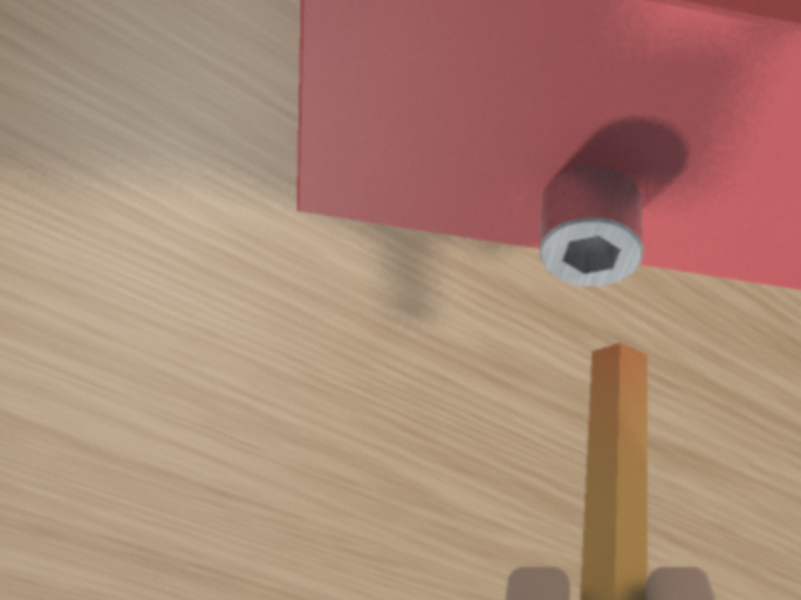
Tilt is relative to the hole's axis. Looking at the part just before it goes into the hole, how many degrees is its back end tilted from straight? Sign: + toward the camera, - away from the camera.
+4°
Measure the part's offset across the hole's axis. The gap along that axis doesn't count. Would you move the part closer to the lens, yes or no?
No
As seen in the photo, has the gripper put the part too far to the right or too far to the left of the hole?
It has put it too far to the right.
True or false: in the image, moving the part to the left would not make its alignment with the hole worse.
True
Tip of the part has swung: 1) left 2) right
2
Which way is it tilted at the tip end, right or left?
right
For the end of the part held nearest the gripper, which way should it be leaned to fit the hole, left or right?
right
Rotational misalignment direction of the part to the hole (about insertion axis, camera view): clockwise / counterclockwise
counterclockwise
